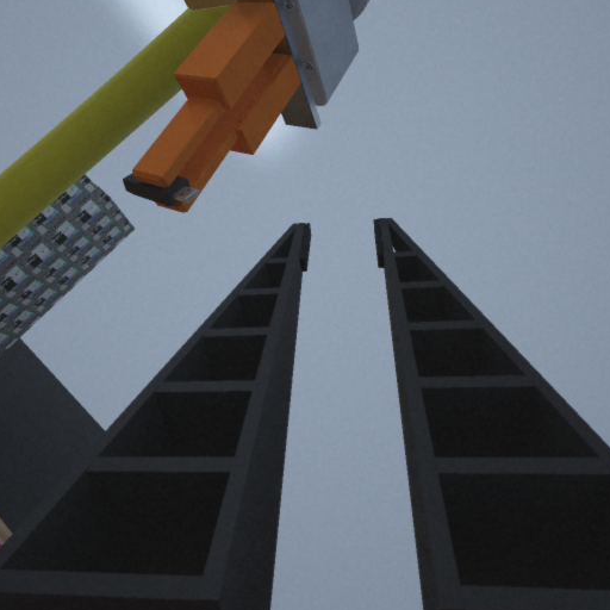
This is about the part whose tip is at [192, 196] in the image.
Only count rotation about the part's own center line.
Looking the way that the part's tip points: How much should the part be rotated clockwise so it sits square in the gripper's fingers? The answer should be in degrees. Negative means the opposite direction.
20.2

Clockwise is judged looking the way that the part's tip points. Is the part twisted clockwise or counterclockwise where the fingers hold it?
Counterclockwise

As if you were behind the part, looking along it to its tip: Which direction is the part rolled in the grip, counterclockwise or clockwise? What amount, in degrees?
20.2 deg counterclockwise
